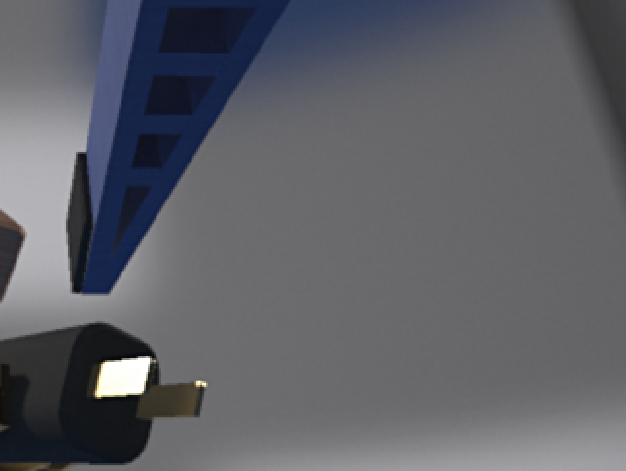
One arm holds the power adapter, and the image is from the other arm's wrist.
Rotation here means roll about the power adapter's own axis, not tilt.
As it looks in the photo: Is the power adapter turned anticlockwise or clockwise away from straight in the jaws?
clockwise
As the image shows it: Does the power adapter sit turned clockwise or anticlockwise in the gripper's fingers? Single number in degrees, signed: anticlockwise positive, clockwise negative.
-12
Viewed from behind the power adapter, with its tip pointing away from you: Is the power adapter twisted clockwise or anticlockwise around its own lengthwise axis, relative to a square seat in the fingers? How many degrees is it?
anticlockwise, 12°
